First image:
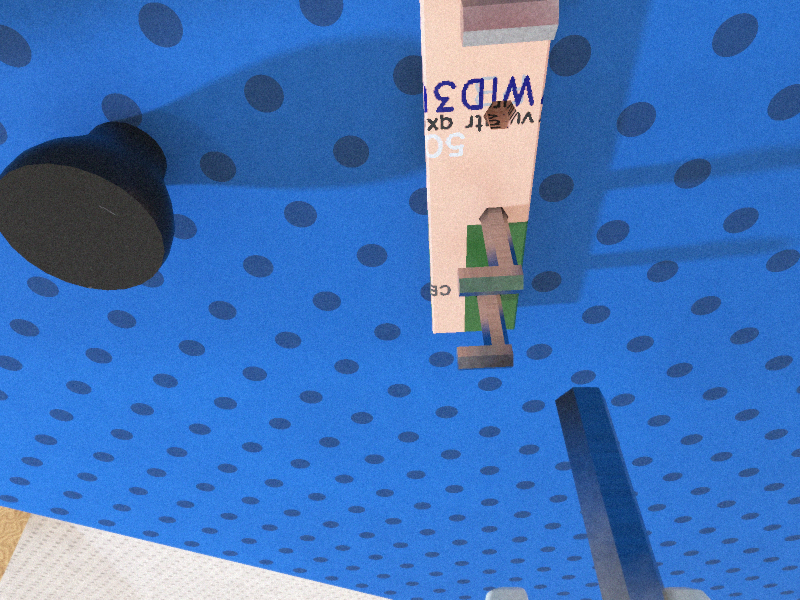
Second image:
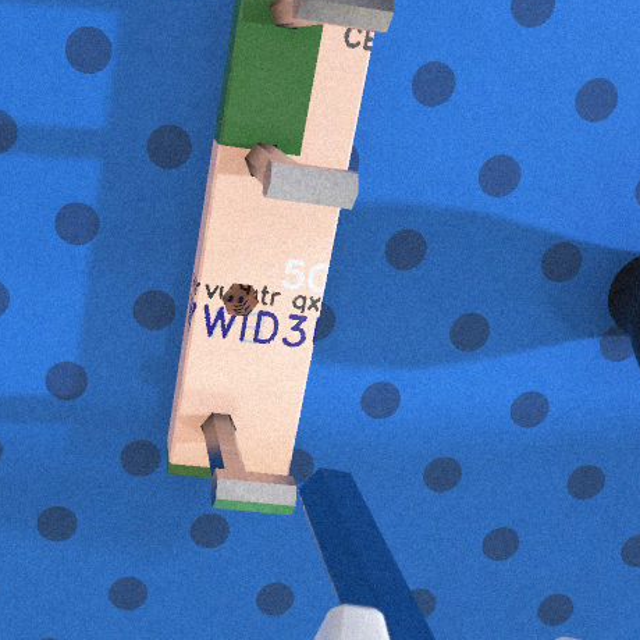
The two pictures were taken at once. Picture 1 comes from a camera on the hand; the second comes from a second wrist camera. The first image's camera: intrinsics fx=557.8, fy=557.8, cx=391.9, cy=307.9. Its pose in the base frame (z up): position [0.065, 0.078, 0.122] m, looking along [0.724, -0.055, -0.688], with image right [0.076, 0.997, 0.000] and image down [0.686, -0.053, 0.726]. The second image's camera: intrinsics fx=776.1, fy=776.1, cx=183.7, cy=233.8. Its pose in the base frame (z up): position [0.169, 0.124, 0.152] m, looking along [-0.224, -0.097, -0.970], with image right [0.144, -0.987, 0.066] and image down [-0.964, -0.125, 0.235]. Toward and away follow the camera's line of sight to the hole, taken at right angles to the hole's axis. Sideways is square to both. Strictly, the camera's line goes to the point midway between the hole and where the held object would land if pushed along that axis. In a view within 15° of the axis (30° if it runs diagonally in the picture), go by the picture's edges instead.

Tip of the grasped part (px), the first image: [579, 397]
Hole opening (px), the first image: [500, 115]
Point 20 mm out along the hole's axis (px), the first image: [514, 166]
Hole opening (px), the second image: [240, 300]
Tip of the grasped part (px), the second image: [327, 492]
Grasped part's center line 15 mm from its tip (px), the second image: [369, 589]
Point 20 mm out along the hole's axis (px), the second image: [256, 337]
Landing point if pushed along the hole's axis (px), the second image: [237, 287]
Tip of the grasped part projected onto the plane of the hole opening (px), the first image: [504, 125]
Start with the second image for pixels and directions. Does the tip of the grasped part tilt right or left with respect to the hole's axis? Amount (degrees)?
0 degrees
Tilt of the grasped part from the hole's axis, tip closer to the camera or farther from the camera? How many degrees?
0 degrees
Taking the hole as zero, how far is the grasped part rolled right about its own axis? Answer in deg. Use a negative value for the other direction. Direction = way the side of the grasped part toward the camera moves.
+4
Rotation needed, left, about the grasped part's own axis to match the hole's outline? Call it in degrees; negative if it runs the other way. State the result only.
+4
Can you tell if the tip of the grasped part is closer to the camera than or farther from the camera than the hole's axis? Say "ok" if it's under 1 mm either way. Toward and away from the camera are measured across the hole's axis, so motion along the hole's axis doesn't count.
Closer
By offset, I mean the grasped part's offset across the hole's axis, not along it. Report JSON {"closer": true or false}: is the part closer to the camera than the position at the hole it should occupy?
{"closer": true}
